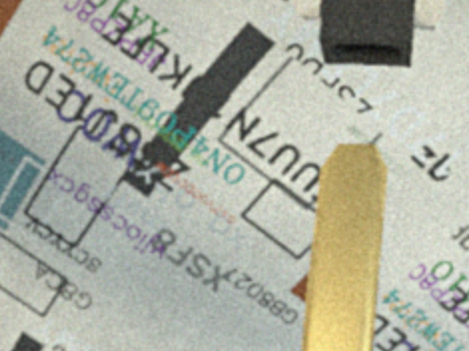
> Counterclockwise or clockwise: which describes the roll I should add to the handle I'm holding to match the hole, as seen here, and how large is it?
Clockwise, 7°.
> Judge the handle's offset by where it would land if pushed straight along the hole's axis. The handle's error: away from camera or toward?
Toward the camera.
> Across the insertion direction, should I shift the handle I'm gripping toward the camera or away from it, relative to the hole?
I should shift it away from the camera.
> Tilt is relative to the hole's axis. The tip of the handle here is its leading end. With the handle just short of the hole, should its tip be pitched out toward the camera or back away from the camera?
Out toward the camera
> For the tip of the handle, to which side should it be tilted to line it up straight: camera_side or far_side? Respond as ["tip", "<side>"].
["tip", "camera_side"]
